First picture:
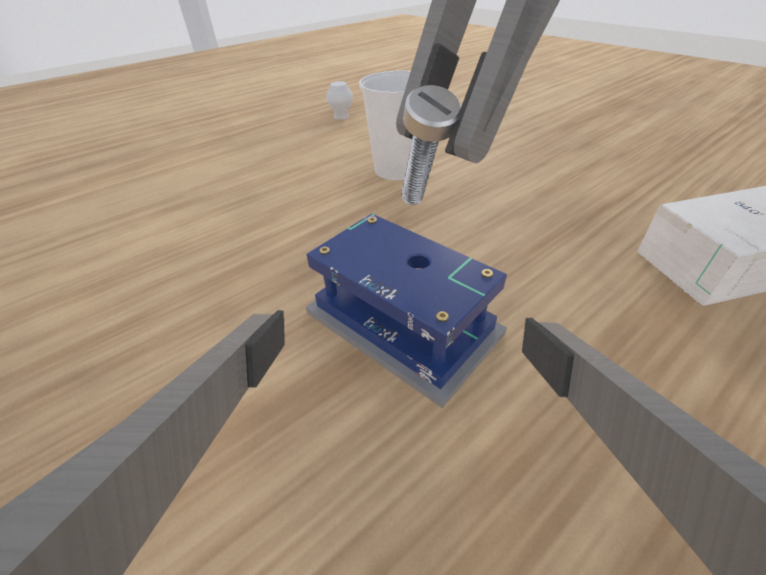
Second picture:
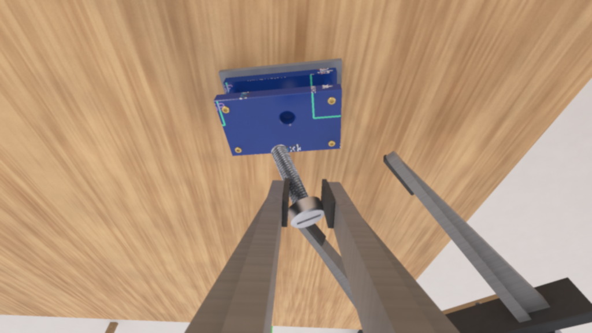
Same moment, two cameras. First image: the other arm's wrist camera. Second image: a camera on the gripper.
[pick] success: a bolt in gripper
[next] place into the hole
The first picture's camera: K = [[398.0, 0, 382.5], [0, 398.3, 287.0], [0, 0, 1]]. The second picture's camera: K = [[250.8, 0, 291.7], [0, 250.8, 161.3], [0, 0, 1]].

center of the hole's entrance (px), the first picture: (418, 260)
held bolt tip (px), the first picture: (412, 196)
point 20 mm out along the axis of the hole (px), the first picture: (420, 217)
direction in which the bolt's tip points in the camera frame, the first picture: [-0.09, 0.42, 0.90]
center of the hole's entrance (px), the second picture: (287, 118)
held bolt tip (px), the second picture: (278, 149)
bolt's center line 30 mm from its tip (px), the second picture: (300, 200)
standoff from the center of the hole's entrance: 27.6 mm
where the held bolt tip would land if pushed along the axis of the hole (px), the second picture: (281, 119)
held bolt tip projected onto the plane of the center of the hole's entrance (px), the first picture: (411, 257)

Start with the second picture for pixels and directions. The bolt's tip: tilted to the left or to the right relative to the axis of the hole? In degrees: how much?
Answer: left, 22.4°

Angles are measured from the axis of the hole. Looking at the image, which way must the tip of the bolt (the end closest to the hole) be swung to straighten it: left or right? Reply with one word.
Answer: right

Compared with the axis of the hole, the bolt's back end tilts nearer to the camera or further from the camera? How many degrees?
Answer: further, 8.8°

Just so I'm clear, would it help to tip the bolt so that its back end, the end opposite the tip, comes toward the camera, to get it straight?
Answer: Yes

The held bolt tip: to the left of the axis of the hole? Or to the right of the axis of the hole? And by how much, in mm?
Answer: left, 3.3 mm

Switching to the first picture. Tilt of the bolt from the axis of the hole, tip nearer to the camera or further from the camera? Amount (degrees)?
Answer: further, 22.5°

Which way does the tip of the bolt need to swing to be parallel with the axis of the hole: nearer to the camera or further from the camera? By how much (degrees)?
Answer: nearer, 22.5°
